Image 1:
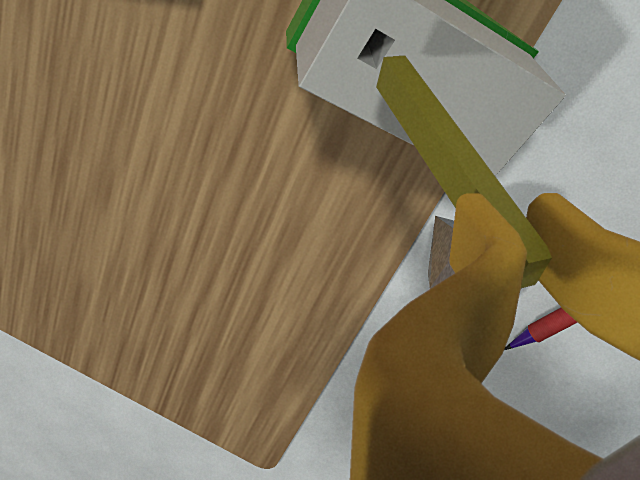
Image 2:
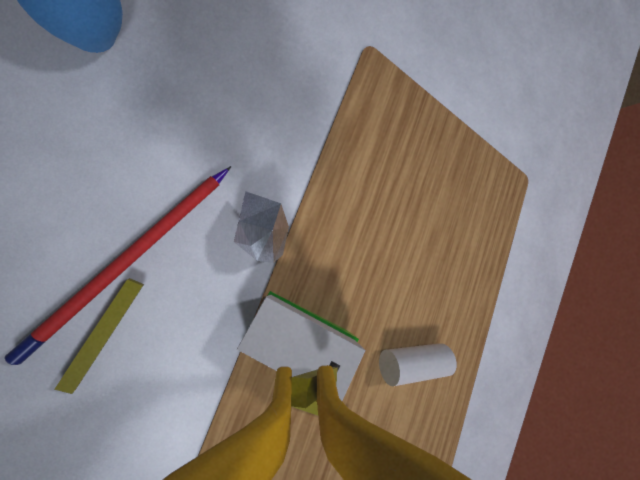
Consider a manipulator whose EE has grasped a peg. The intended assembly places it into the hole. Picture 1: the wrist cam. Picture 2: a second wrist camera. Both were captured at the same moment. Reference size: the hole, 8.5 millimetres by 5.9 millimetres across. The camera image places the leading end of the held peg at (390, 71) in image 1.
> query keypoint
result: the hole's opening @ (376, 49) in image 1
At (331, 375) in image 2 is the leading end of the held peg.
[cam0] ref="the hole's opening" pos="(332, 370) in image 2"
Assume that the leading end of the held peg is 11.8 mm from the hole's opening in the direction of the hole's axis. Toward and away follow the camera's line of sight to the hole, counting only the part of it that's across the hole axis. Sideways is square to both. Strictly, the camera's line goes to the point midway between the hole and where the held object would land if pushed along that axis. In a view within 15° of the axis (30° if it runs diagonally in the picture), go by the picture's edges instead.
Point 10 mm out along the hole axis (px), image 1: (381, 65)
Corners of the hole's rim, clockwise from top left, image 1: (375, 28), (395, 40), (376, 69), (357, 58)
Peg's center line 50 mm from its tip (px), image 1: (499, 228)
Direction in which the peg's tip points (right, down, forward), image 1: [-0.33, -0.75, 0.57]
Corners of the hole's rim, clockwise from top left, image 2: (331, 360), (340, 365), (333, 380), (324, 375)
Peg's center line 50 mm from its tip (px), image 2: (307, 387)
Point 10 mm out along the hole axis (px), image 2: (334, 376)
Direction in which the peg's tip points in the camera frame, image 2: [0.20, 0.38, 0.91]
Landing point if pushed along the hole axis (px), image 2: (329, 368)
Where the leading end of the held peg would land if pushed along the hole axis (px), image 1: (383, 52)
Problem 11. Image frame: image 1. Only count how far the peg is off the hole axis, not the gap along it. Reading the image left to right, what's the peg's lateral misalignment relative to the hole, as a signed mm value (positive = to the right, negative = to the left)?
+1.3 mm
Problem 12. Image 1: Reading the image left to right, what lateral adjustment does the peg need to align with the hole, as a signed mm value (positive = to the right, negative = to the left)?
-1.3 mm
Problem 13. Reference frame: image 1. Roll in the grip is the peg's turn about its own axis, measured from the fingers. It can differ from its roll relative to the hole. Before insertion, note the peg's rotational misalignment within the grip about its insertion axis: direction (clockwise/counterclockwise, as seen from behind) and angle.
Clockwise, 6°
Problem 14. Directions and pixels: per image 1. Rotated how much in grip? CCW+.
-6°
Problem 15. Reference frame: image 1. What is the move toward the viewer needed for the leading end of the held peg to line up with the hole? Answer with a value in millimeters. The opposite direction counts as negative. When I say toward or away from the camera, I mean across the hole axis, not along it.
1.5
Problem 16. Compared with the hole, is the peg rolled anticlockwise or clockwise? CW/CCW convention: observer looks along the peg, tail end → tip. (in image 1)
Anticlockwise
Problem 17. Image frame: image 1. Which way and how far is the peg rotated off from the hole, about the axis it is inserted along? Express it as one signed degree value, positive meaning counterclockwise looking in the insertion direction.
+24°
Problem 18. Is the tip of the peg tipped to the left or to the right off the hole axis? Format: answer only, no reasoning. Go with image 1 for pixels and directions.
Left
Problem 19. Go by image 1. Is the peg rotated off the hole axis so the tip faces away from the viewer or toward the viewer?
Toward
